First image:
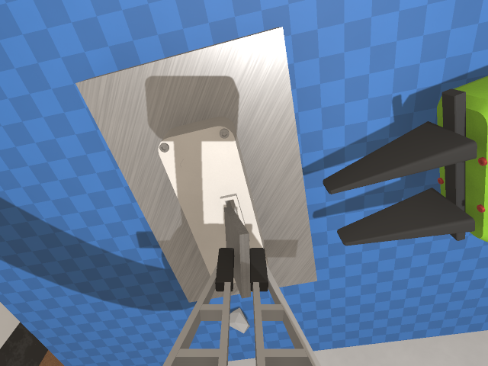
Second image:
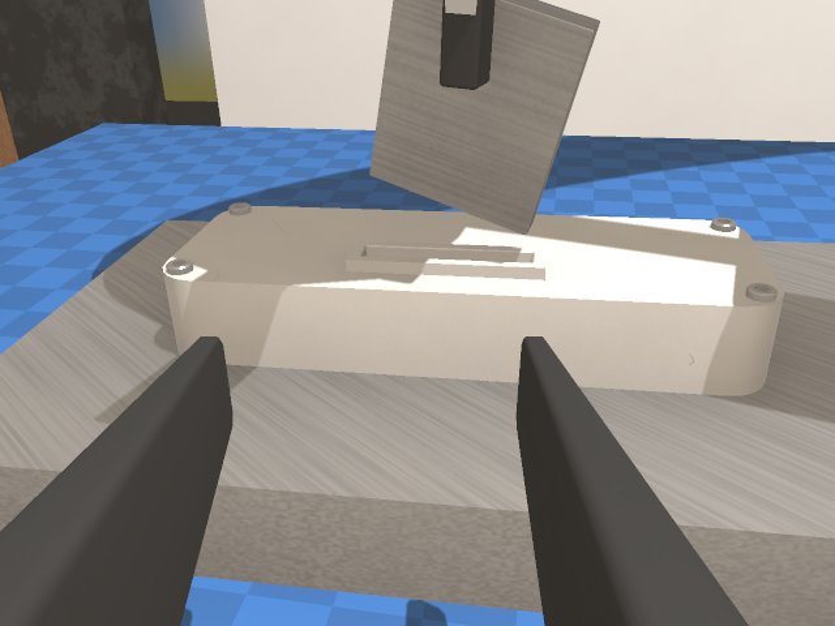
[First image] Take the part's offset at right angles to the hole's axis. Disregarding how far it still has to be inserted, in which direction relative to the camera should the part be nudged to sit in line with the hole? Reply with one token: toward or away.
toward
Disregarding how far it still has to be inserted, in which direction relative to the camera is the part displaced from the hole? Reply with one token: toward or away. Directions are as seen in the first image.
away
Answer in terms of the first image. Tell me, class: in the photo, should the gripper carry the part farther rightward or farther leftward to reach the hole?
It should carry it farther rightward.
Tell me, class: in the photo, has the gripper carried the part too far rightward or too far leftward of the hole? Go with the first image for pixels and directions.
It has carried it too far leftward.
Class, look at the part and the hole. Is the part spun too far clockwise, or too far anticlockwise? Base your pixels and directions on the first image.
clockwise
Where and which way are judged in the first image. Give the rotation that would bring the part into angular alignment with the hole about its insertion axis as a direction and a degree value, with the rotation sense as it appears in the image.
anticlockwise 13 deg
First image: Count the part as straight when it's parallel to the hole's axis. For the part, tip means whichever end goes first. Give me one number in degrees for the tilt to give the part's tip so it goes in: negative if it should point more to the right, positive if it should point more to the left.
-12°
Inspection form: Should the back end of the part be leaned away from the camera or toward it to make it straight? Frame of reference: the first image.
The back end should be leaned 17° away from the camera.
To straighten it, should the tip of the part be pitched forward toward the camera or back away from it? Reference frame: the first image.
The tip should be pitched forward toward the camera.
